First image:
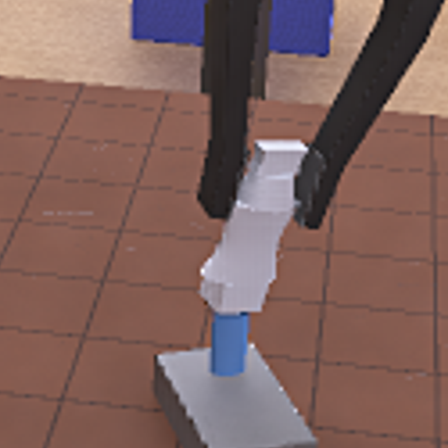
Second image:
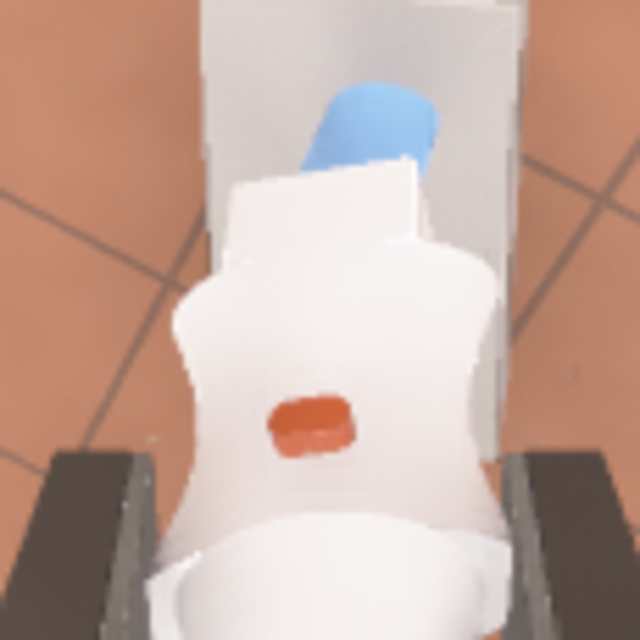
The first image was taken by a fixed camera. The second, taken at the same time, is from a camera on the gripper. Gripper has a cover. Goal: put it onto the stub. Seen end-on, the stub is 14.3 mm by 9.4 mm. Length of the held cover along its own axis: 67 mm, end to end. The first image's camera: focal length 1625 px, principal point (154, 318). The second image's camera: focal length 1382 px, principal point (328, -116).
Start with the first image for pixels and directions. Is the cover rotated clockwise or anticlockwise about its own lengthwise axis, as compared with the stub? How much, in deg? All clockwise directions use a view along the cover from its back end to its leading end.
11 degrees anticlockwise
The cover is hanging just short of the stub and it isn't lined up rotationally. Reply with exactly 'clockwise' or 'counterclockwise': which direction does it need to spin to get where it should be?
clockwise
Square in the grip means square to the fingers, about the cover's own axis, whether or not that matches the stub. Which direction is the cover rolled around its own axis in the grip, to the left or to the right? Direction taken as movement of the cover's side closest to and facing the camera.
Right
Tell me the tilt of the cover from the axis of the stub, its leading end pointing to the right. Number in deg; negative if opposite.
-12
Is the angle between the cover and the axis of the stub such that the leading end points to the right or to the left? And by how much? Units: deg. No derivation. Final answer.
12 degrees left
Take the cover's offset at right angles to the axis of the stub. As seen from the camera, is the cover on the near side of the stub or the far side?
far
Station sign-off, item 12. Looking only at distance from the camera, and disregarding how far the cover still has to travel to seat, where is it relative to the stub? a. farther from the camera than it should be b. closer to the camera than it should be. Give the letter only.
a
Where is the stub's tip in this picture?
(231, 311)
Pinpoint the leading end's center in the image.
(229, 301)
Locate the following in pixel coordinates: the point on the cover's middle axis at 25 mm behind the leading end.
(248, 245)
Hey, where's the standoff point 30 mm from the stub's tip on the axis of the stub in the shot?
(236, 240)
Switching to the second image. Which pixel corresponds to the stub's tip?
(341, 230)
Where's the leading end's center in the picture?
(335, 225)
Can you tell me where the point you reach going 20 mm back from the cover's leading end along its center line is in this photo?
(333, 361)
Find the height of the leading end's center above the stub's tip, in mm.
2.7
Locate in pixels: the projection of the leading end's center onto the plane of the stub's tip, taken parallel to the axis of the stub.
(340, 211)
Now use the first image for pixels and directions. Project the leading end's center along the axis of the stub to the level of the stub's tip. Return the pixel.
(229, 308)
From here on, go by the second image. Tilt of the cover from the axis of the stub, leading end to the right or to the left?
Left
